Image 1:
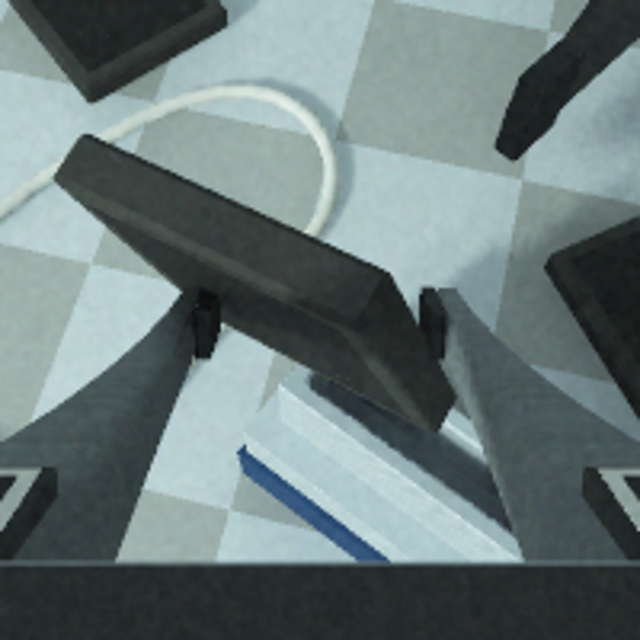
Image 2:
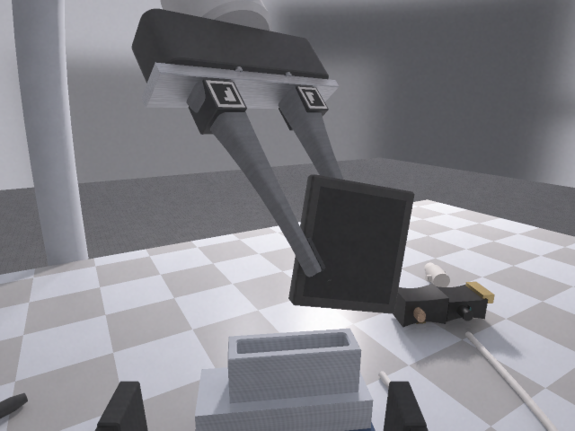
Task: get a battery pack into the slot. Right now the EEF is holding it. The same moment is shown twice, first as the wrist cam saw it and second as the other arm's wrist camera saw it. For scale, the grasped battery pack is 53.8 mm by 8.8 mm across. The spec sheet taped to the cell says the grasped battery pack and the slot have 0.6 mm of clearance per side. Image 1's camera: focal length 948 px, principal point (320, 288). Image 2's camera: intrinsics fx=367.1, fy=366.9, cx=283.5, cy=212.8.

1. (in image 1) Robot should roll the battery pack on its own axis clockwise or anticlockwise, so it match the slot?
clockwise

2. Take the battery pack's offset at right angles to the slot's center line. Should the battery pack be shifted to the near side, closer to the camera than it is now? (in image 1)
Yes

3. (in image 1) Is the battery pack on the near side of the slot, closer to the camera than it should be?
No

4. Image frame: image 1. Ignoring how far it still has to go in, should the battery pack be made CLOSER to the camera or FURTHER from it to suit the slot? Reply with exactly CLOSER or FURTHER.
CLOSER

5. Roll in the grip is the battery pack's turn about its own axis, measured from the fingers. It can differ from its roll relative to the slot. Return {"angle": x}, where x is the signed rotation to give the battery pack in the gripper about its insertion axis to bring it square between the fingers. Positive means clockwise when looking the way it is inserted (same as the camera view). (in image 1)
{"angle": -31}

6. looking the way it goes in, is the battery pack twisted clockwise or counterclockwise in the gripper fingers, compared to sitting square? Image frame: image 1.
clockwise

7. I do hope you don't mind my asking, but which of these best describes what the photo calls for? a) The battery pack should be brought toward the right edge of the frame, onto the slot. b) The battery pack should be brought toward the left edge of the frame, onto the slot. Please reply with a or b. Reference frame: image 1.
a

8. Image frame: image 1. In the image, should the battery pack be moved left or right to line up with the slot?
Right

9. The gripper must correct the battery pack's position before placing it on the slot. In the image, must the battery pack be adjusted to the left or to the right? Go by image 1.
To the right

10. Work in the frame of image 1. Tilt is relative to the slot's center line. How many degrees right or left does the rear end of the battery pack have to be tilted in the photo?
15° right.

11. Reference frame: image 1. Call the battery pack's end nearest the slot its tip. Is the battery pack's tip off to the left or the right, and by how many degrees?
The right, 15°

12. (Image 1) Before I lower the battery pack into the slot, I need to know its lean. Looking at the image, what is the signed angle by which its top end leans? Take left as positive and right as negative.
15°

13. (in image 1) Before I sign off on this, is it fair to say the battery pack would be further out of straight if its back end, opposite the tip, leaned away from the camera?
No

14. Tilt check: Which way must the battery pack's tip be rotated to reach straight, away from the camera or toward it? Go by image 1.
The tip must be rotated 7° toward the camera.
